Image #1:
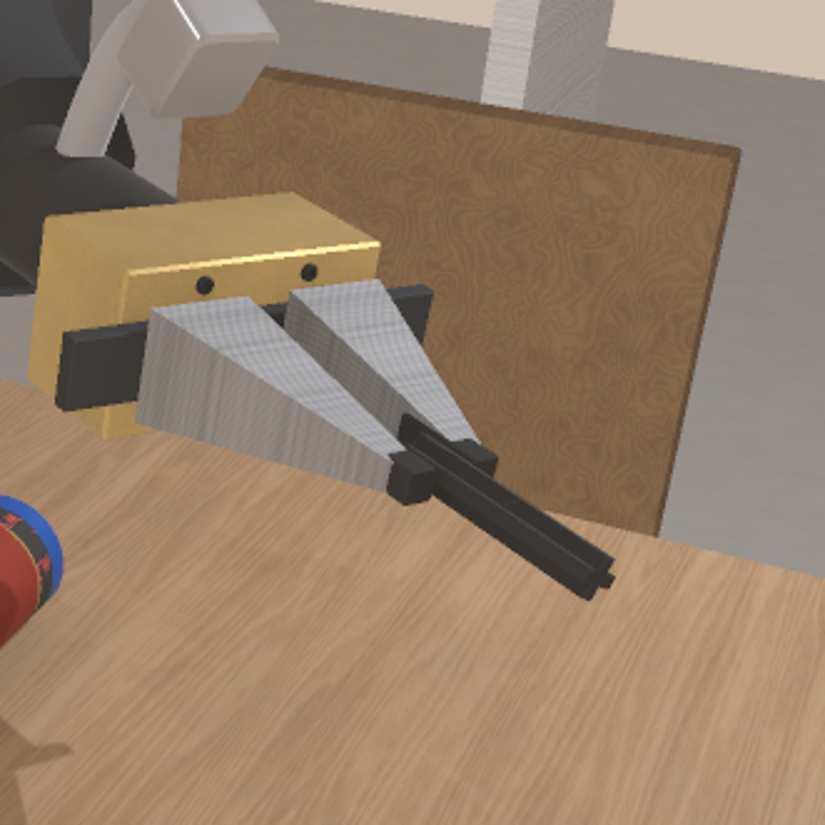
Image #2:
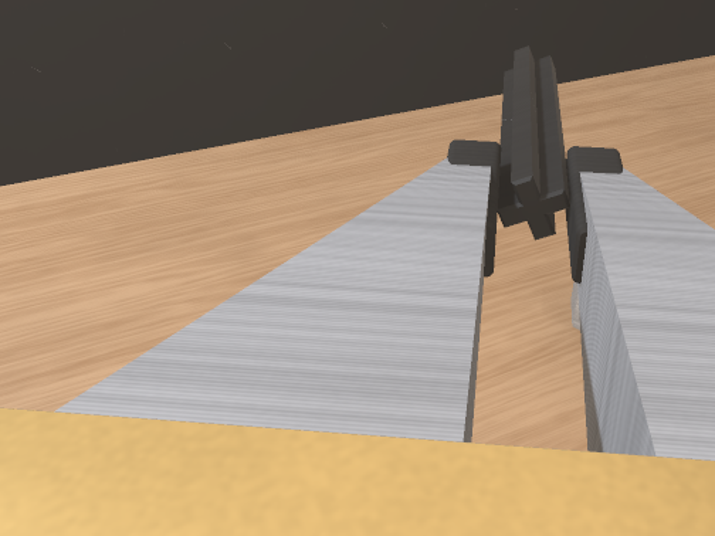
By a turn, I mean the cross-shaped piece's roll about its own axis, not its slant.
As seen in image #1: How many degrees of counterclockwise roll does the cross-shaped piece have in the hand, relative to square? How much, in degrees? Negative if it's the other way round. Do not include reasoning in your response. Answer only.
-24
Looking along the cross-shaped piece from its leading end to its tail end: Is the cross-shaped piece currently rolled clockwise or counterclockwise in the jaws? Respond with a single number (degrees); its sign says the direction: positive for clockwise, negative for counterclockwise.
+24
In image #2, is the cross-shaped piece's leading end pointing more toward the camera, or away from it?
Away
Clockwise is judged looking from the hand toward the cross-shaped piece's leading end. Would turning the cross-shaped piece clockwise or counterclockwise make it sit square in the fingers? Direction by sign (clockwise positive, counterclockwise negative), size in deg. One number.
+24
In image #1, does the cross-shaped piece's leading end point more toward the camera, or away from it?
Toward
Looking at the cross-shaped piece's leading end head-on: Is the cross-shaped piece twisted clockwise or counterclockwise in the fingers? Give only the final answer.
Clockwise
